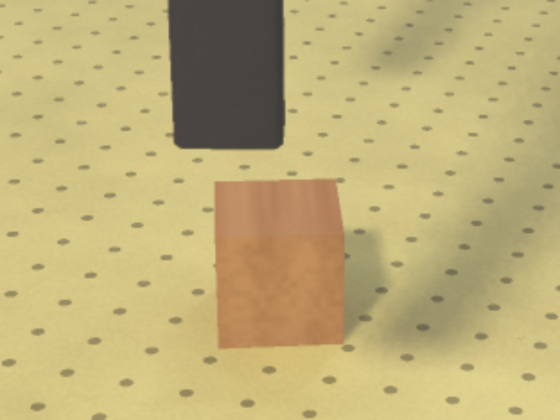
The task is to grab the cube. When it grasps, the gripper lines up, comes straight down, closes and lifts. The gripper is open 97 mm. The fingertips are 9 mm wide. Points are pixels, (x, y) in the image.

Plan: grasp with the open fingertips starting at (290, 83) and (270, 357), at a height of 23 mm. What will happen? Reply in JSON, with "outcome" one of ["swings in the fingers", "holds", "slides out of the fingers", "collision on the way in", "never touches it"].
{"outcome": "never touches it"}
